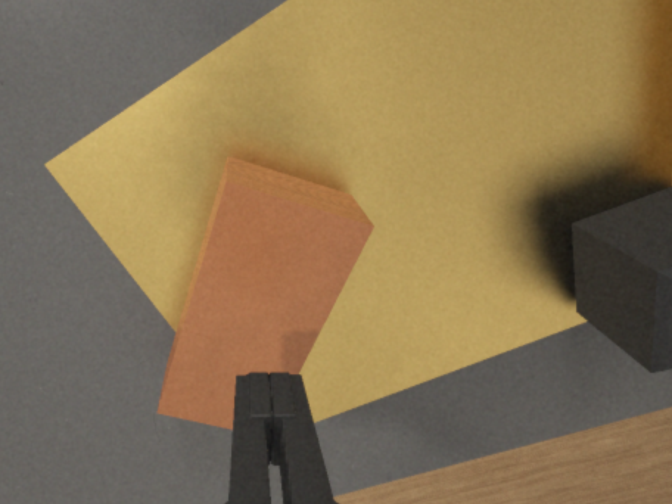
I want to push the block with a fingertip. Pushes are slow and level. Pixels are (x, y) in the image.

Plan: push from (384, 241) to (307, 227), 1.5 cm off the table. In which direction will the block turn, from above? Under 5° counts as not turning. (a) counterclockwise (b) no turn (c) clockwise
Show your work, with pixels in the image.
In the image, it goes mostly left.
The center of mass is at (248, 309).
The push's line passes above the center of mass.
Pushing left, above the center of mass, turns it counterclockwise.
Answer: a
